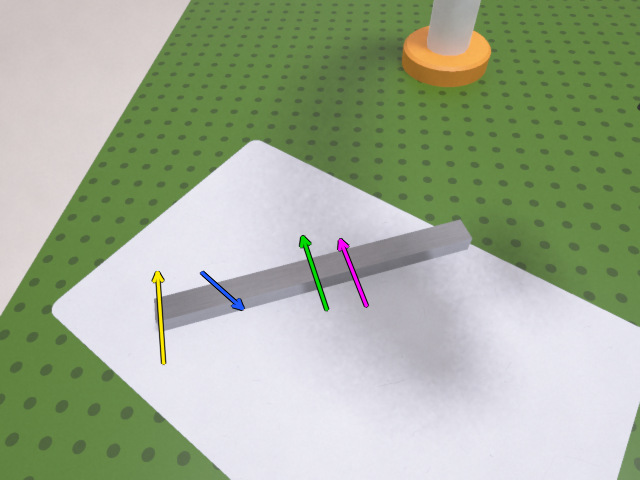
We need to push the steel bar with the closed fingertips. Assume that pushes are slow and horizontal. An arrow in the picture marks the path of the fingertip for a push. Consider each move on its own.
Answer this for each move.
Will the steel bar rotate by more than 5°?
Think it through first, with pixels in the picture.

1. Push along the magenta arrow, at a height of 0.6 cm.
Center of mass: (318, 272)
Path: (366, 305) to (340, 240)
Looking along the push, its line passes 2.3 cm right of the center of mass.
Pushing on the right turns it counterclockwise.
Answer: Yes

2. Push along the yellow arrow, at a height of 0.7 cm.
Center of mass: (318, 272)
Path: (163, 363) to (157, 272)
Looking along the push, its line passes 11.0 cm left of the center of mass.
Pushing on the left turns it clockwise.
Answer: Yes
